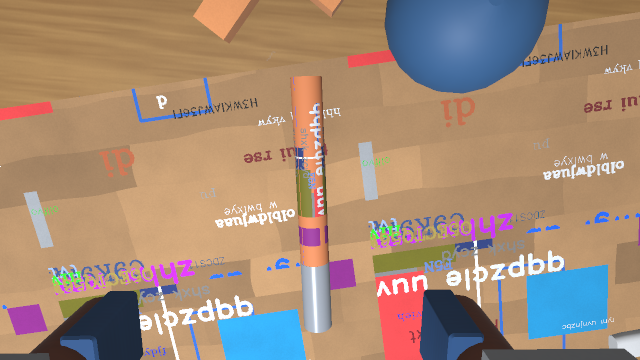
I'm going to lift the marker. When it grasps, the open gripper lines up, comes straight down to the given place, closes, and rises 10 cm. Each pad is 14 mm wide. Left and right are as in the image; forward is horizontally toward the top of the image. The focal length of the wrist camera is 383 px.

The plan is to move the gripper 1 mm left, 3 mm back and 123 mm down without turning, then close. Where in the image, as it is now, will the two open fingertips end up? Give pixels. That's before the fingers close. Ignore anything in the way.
(236, 201) and (357, 201)

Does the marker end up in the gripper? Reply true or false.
true
